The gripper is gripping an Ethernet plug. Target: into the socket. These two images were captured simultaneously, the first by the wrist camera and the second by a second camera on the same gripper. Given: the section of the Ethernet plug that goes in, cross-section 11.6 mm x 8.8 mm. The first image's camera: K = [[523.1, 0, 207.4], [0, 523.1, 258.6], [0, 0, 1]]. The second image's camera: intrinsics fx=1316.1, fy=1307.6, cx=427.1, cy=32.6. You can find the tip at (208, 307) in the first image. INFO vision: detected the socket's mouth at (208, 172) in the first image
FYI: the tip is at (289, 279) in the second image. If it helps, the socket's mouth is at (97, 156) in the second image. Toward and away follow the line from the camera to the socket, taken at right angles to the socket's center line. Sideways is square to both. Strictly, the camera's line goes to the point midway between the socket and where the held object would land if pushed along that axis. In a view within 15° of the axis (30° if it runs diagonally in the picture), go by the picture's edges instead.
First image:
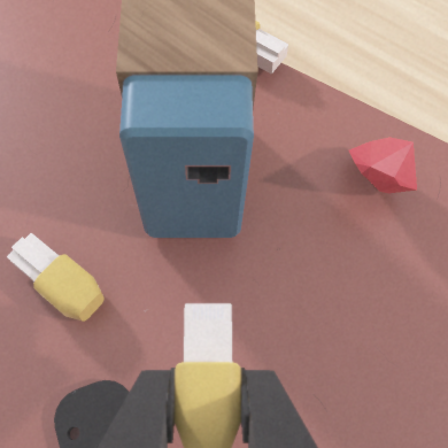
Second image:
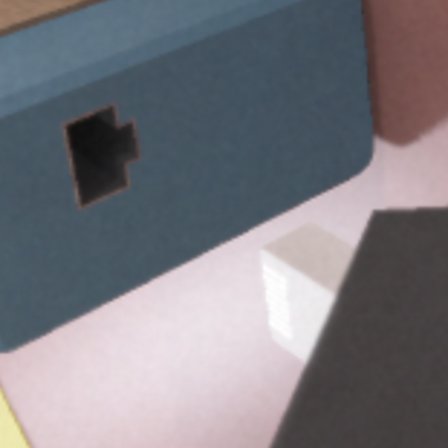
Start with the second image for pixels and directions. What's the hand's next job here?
It's lined up and straight, so push it straight in.
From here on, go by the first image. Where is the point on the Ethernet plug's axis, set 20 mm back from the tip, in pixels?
(207, 387)
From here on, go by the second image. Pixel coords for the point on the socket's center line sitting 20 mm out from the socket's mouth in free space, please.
(186, 213)
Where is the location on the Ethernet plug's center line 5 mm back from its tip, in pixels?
(319, 298)
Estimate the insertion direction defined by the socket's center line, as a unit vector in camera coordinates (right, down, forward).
[-0.69, -0.27, 0.68]
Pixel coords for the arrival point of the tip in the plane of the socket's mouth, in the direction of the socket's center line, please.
(97, 156)
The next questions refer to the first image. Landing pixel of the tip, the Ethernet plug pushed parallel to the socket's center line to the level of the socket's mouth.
(208, 172)
